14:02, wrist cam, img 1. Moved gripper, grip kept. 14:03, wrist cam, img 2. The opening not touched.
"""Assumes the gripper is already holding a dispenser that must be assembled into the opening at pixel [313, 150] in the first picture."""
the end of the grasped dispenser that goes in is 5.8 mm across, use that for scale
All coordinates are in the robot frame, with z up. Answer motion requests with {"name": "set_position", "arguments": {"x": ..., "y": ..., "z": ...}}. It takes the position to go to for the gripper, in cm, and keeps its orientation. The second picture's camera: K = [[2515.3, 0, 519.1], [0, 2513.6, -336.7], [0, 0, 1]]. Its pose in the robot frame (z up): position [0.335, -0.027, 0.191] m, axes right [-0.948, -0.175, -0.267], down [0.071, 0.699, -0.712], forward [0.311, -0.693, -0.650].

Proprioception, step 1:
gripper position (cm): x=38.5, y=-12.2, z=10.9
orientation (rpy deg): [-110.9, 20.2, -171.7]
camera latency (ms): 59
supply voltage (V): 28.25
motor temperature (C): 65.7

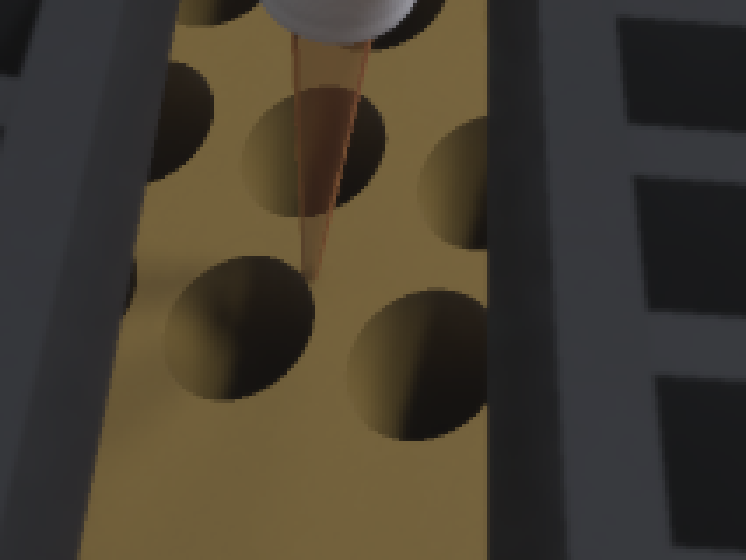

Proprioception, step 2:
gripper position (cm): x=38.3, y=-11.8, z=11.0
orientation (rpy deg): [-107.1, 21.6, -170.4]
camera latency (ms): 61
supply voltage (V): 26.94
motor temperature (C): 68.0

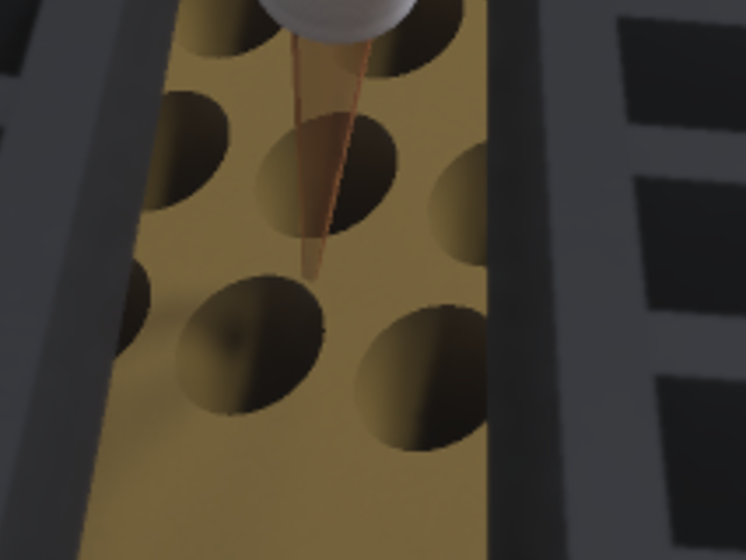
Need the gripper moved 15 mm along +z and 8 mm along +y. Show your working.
Now at x=38.3, y=-11.8, z=11.0
Move by x=0.0, y=0.8, z=1.5
x: 38.3 + 0.0 = 38.3
y: -11.8 + 0.8 = -11.0
z: 11.0 + 1.5 = 12.5
=> {"name": "set_position", "arguments": {"x": 38.3, "y": -11.0, "z": 12.5}}

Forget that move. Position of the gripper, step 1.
x=38.5, y=-12.2, z=10.9

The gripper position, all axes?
x=38.3, y=-11.8, z=11.0
